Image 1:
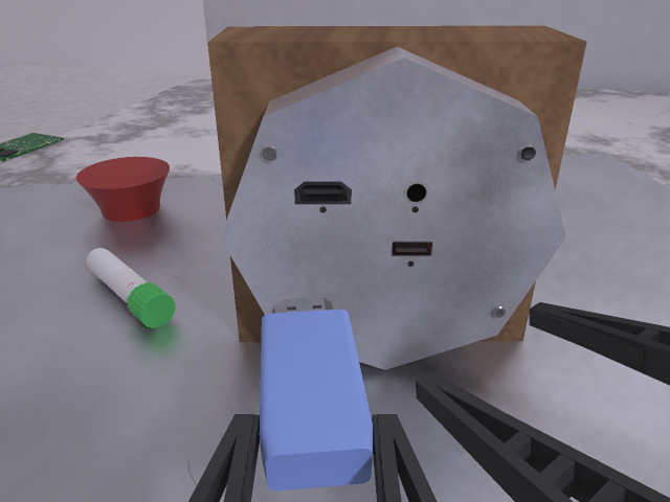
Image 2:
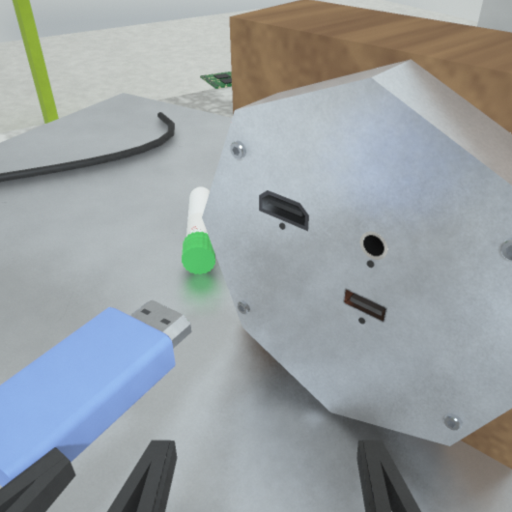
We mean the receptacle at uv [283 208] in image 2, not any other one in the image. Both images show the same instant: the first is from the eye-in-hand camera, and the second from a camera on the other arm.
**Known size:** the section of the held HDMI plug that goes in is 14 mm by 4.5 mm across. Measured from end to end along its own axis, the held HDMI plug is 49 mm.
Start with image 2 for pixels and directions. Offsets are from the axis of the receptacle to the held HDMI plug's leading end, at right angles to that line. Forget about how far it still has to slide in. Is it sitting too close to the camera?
No

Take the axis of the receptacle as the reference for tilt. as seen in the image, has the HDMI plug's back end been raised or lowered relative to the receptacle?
it's been lowered.

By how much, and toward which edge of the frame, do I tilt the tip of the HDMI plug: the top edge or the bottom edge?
4° toward the bottom edge

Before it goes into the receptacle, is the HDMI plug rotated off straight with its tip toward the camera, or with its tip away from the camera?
It's rotated with its tip away from the camera.

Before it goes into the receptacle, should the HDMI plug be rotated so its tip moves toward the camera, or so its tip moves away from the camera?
It should be rotated so its tip moves toward the camera.
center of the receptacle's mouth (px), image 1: x=322, y=193
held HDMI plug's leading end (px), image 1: x=303, y=305
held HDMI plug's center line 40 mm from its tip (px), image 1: x=315, y=429
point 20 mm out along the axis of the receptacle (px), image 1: x=321, y=222
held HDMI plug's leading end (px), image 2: x=169, y=313
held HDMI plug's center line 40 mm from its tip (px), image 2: x=26, y=430
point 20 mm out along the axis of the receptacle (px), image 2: x=233, y=240
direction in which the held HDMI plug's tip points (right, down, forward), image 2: [0.53, -0.51, 0.68]
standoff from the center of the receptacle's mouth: 39 mm
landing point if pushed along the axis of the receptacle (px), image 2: x=270, y=244
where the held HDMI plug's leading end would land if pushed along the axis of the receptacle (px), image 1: x=309, y=232
